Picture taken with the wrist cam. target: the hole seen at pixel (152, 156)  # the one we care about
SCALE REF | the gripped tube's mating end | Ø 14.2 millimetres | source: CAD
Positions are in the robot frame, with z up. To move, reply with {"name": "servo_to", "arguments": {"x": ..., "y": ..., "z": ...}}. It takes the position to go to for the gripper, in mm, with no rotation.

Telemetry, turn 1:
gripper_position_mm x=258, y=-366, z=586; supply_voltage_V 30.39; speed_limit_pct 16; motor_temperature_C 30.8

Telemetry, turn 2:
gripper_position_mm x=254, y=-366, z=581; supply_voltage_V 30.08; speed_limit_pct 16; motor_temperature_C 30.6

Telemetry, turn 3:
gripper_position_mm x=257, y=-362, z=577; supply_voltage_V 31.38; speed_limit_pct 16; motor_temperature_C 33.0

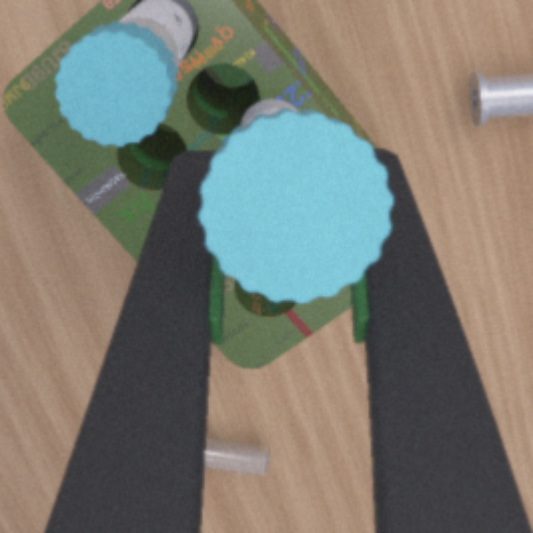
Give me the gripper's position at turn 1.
x=258, y=-366, z=586

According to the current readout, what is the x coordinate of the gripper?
257 mm
